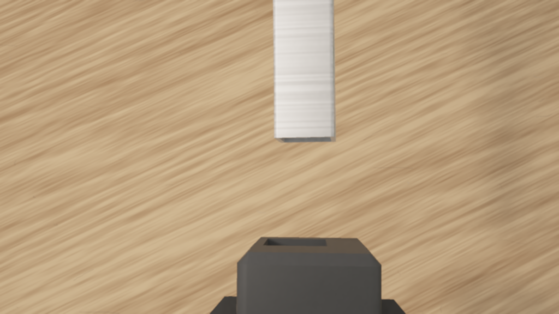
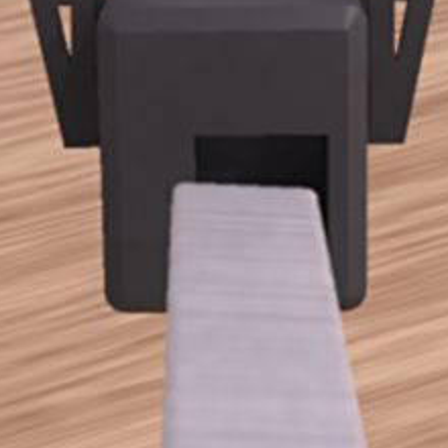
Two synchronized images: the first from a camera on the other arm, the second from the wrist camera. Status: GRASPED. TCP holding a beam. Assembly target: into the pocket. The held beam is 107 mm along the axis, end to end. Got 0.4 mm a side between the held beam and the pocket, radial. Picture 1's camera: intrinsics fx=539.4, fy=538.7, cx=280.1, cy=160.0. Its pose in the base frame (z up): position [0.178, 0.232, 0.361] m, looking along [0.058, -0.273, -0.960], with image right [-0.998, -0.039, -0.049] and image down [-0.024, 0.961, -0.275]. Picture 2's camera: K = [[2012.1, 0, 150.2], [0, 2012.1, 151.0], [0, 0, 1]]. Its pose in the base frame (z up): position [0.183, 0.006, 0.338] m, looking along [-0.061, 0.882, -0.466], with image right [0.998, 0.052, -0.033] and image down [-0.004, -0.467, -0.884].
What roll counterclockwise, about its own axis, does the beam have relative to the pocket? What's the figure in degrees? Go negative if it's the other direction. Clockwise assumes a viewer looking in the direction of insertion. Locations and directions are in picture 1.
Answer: -4
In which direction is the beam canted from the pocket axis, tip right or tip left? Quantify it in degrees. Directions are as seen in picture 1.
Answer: right, 1°
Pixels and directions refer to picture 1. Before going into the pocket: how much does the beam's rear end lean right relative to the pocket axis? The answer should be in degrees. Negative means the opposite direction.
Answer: -1
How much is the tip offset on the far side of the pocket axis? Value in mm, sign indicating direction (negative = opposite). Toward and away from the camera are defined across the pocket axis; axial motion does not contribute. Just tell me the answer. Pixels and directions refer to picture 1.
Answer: -1.4
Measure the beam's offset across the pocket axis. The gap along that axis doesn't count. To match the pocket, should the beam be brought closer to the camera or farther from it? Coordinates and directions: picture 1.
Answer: Farther
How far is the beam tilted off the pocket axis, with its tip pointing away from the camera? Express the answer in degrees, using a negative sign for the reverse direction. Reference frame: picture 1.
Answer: -1
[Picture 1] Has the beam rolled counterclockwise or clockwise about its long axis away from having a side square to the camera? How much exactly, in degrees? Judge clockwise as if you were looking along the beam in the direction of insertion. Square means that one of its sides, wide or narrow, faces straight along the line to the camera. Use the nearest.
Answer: clockwise, 4°
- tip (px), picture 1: (306, 139)
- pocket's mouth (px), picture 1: (295, 242)
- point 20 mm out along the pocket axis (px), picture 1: (296, 164)
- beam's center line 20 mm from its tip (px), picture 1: (305, 62)
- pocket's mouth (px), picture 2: (262, 199)
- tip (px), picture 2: (241, 254)
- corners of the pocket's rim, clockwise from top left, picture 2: (194, 135), (328, 134), (329, 262), (196, 263)
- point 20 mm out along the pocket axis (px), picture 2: (264, 248)
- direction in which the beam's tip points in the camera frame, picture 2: [0.02, -0.26, 0.97]
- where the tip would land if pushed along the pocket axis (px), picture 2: (240, 188)
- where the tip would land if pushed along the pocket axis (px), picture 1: (305, 242)
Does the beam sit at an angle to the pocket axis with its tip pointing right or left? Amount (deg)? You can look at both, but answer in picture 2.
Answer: left, 1°
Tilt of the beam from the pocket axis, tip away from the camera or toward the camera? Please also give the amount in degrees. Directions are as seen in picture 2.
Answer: toward, 1°
